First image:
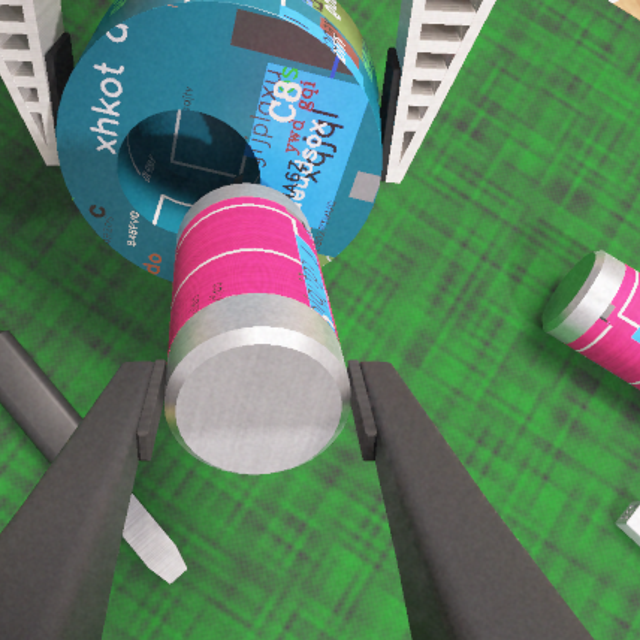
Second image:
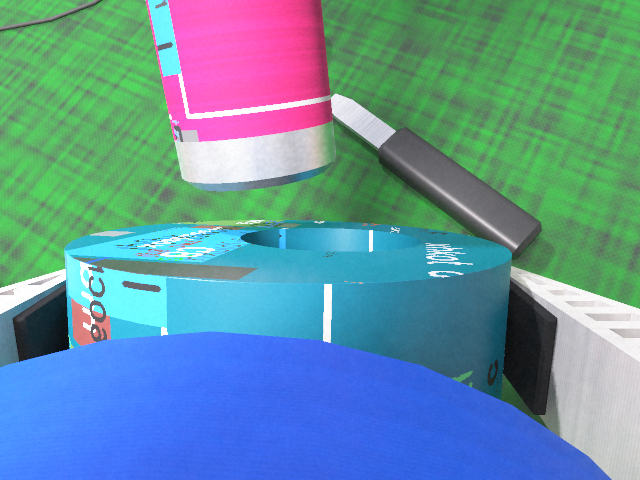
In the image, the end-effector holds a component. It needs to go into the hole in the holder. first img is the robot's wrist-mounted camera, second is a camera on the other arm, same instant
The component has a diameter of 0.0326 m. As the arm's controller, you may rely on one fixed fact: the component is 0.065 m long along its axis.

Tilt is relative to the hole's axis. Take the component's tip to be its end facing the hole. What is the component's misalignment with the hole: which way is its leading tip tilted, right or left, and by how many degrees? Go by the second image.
Right, 8 degrees
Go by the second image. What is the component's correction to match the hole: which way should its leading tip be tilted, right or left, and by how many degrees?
Left, 8 degrees
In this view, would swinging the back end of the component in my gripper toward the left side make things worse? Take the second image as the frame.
Yes
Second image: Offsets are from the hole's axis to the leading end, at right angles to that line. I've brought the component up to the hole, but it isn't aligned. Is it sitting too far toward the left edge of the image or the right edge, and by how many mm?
The left edge, 14.3 mm
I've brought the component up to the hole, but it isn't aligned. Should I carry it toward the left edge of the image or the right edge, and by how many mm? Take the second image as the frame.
The right edge, 14.3 mm
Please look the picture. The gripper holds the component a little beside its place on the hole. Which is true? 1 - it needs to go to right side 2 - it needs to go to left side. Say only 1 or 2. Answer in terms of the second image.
1
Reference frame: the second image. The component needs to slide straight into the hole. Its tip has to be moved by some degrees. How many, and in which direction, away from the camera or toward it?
11 degrees, toward the camera.
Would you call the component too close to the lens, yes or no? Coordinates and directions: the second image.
No
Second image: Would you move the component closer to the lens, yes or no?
Yes
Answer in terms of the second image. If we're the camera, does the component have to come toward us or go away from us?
toward us
